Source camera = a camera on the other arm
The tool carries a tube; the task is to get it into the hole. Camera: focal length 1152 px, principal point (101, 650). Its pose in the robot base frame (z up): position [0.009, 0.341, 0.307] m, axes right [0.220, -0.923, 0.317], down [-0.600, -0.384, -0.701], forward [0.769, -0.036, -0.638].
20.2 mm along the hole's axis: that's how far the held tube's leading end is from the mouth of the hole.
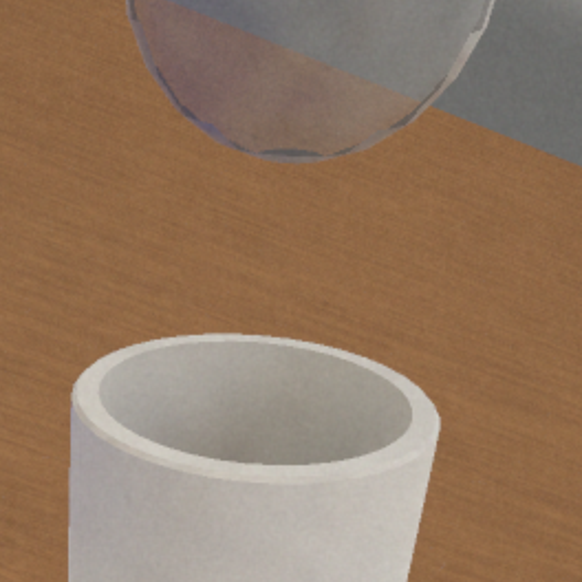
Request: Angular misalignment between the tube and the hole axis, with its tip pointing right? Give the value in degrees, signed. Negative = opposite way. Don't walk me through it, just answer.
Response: +1
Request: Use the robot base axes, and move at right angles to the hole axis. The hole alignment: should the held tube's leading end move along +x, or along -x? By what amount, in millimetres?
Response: 5.3 mm +x
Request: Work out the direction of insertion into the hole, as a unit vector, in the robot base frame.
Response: [-0.06, -0.31, -0.95]
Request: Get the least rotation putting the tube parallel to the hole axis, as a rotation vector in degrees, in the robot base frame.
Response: [1, 0, 0]
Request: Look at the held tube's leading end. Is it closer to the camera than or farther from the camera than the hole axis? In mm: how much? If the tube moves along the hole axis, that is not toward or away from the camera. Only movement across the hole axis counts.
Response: 5.3 mm closer
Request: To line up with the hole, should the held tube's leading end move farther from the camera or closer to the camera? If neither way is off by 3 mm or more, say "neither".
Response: farther
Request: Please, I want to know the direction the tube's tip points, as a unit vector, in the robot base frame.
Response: [-0.06, -0.33, -0.94]
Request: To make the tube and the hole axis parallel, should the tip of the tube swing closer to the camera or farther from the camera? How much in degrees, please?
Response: 0°
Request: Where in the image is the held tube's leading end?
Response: (290, 156)
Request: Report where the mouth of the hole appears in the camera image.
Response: (254, 396)
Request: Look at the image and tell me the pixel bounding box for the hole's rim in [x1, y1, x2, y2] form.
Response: [98, 341, 412, 465]
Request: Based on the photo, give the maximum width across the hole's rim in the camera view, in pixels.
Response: 315
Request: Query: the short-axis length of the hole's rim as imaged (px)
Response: 121
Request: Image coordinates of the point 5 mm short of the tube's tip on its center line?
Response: (298, 77)
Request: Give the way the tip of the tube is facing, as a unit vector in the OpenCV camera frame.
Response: [-0.01, 0.82, 0.57]
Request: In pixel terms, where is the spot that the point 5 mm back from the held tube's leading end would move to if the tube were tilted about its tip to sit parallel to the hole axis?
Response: (299, 77)
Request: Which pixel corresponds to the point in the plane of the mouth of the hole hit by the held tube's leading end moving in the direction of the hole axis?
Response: (258, 422)
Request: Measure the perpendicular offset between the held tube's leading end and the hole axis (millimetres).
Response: 5.4
